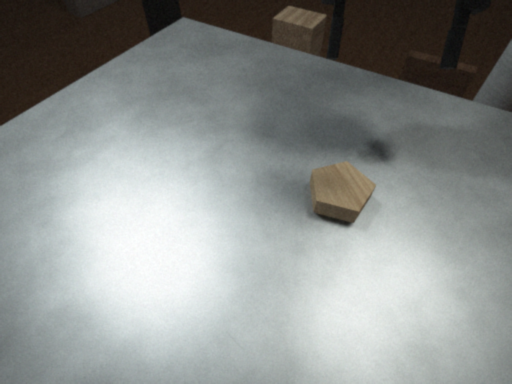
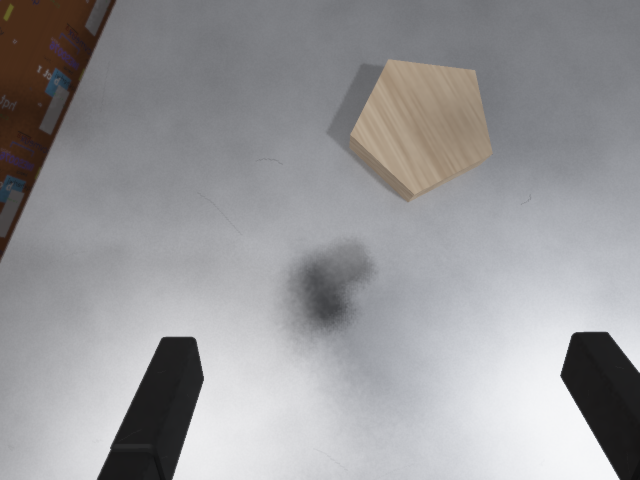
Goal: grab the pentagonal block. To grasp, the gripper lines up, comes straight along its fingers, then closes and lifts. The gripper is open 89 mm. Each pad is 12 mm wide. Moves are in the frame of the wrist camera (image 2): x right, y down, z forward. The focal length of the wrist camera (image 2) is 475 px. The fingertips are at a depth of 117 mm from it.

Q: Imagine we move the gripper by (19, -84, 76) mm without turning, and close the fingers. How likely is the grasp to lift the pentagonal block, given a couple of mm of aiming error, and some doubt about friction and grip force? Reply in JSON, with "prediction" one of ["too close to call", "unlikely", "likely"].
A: {"prediction": "too close to call"}

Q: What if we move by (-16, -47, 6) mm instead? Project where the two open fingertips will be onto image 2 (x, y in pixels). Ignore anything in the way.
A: (145, 172) and (488, 163)

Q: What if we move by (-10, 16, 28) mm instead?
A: (191, 386) and (483, 384)

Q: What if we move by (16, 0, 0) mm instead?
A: (264, 358) and (629, 354)

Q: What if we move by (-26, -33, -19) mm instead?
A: (56, 225) and (485, 217)
